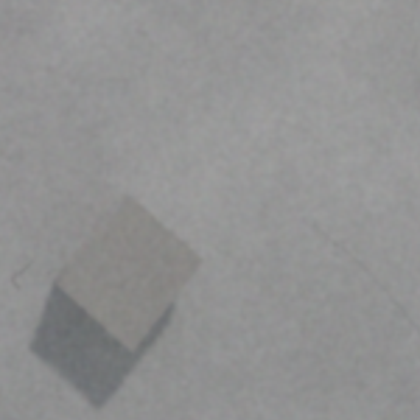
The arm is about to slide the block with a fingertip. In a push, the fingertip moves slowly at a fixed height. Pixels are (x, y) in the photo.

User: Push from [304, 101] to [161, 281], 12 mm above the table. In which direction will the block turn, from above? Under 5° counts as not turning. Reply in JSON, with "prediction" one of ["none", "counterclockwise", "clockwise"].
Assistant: {"prediction": "clockwise"}
